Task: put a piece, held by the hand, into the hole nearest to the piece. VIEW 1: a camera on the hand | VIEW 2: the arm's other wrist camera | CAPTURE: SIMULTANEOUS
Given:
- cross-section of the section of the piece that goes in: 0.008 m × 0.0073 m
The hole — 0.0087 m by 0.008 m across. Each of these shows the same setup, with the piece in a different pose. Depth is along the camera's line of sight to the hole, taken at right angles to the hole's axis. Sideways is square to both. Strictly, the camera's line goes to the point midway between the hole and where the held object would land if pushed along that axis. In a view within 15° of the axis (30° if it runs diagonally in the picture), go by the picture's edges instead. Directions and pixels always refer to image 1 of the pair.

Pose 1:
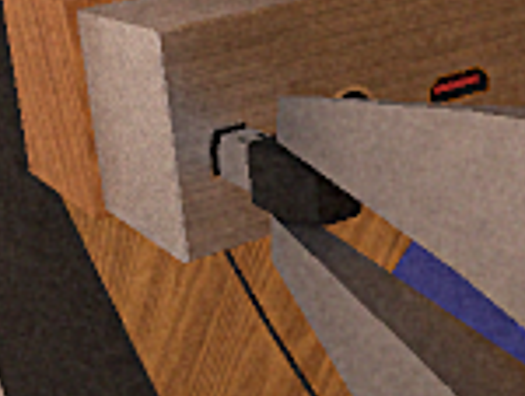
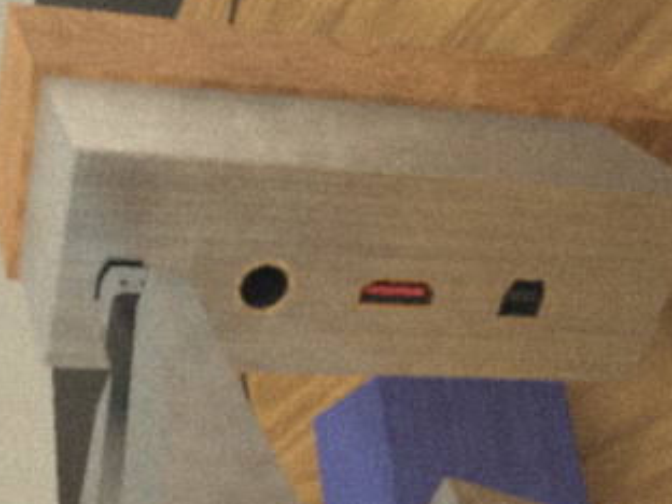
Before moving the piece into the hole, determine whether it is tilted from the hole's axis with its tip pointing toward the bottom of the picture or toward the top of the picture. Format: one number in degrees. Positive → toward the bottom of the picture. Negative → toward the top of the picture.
0
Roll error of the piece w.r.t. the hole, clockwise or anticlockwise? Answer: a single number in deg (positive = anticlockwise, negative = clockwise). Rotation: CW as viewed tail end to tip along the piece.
0
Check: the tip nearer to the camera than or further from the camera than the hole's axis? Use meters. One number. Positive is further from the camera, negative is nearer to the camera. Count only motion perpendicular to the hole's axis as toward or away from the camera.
0.000
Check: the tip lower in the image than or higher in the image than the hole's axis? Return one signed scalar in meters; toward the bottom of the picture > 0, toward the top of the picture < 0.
0.000

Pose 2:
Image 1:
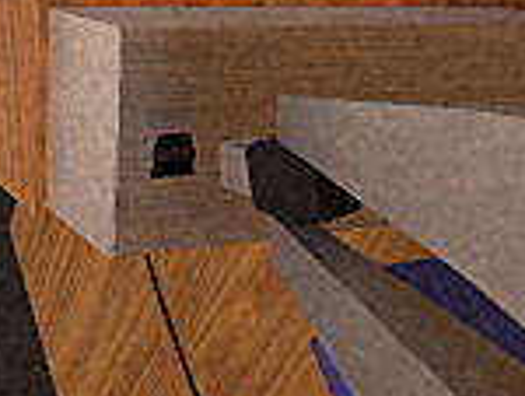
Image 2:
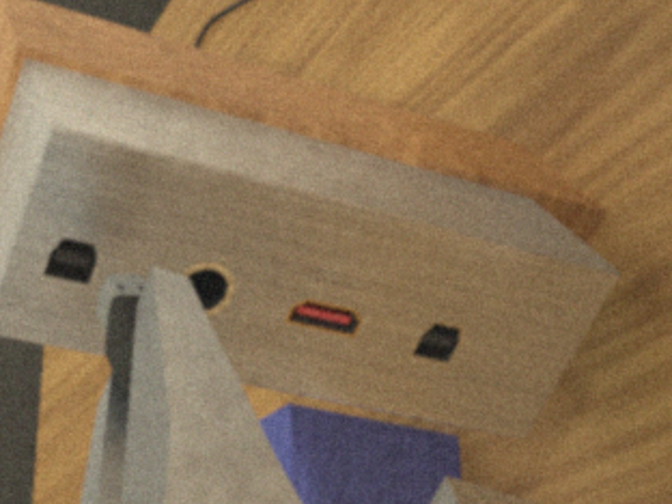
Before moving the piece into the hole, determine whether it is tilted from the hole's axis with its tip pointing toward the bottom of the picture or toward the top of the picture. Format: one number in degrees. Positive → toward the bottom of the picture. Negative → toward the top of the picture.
4
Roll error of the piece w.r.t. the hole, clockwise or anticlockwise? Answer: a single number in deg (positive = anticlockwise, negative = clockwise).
12
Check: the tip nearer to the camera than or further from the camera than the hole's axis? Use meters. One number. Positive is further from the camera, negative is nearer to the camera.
0.005
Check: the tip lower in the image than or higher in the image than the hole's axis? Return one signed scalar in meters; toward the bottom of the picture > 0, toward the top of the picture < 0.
-0.004

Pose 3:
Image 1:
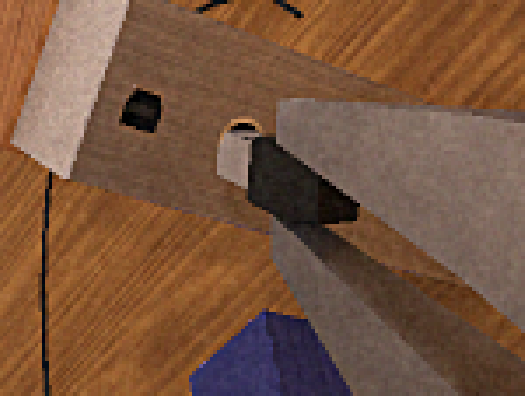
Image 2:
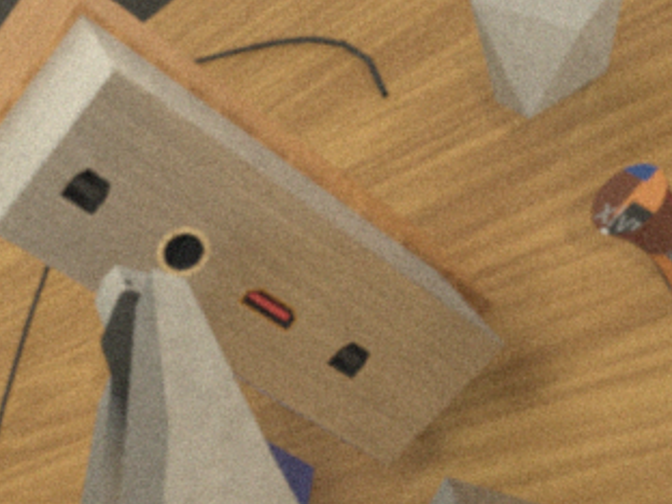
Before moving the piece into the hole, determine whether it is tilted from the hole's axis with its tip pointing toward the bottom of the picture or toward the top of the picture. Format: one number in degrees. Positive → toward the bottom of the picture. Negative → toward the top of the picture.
0
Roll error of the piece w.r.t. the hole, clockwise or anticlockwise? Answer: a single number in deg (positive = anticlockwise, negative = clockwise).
18
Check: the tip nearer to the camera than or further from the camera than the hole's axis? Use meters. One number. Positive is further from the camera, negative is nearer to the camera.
-0.001

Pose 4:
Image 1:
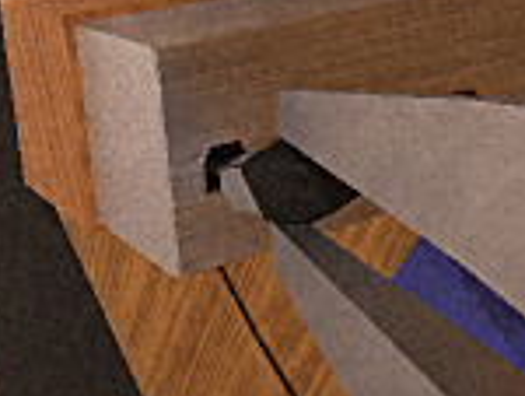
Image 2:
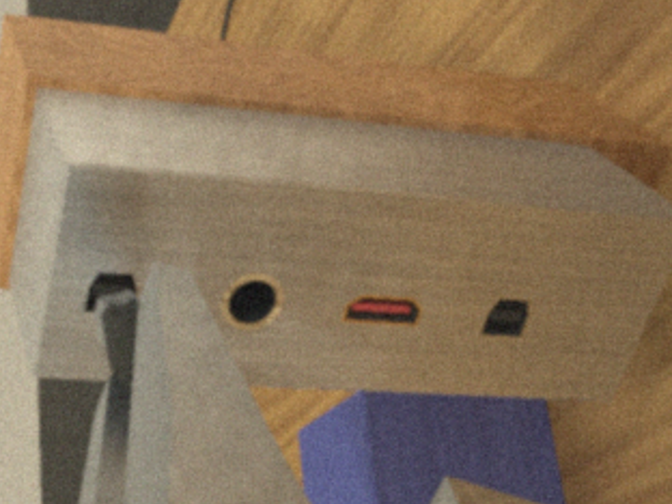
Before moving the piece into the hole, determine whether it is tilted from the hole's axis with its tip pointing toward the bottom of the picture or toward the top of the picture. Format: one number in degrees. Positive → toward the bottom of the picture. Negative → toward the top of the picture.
12
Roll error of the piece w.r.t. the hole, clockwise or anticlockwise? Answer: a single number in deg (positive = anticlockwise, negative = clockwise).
16
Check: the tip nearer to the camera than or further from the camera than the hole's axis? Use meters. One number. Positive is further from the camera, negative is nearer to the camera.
0.002
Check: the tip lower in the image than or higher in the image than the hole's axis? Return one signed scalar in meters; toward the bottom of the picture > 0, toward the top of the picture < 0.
0.001

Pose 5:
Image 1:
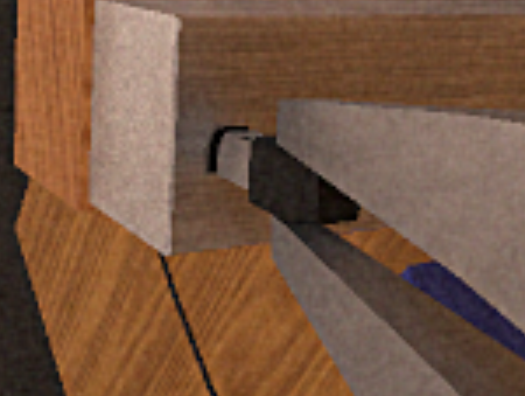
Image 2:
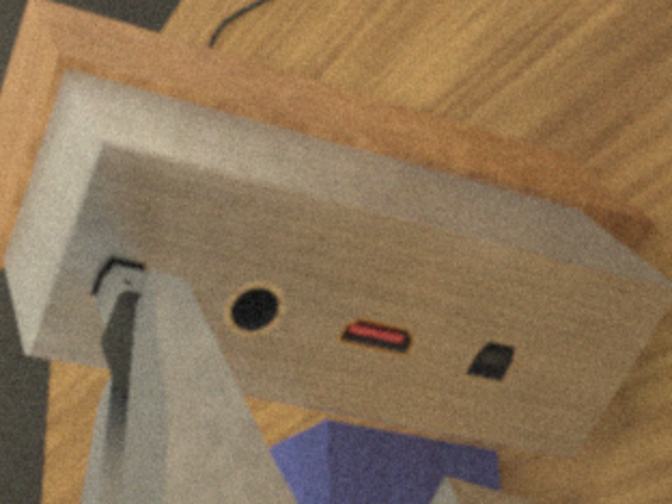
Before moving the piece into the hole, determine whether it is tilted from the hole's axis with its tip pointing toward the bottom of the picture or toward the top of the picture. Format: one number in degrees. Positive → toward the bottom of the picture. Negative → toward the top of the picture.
0
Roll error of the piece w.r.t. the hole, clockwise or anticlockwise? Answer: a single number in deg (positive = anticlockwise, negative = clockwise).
0
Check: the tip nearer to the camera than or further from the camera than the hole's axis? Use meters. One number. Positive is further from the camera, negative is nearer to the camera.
0.000
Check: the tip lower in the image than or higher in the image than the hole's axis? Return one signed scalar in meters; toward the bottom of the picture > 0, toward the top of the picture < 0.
0.000
